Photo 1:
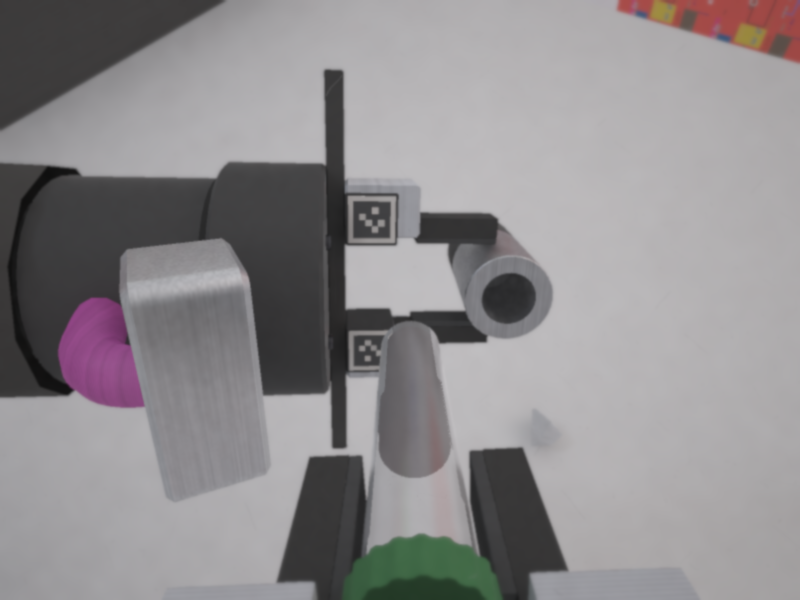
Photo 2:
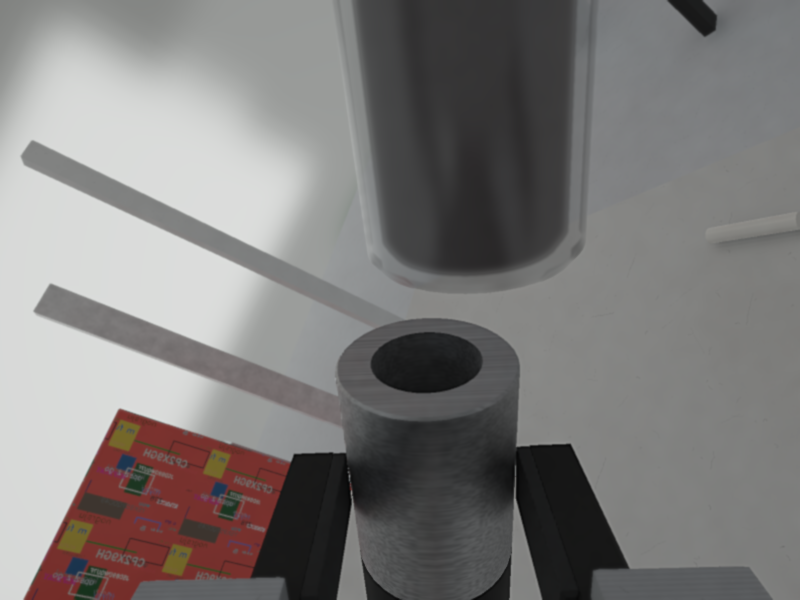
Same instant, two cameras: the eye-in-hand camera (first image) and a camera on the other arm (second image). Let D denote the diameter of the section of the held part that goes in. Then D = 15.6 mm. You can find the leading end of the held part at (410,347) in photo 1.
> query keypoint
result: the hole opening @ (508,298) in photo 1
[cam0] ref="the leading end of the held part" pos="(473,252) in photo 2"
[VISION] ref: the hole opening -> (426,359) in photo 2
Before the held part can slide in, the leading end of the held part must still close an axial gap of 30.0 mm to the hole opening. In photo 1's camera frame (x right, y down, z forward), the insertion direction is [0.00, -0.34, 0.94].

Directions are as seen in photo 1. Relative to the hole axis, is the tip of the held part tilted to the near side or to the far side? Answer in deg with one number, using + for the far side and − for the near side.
+2
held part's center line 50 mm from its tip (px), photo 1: (415,456)
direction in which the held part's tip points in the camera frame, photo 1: [0.00, -0.30, 0.95]
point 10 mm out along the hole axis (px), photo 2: (423,302)
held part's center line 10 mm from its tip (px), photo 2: (467,111)
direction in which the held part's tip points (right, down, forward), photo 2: [0.11, 0.89, 0.44]
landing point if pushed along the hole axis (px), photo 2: (474,533)
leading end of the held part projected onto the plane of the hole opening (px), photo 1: (408,307)
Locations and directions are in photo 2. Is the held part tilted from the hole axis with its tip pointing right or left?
right
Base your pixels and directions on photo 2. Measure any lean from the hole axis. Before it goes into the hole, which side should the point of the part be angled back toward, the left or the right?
It should be angled back toward the left.
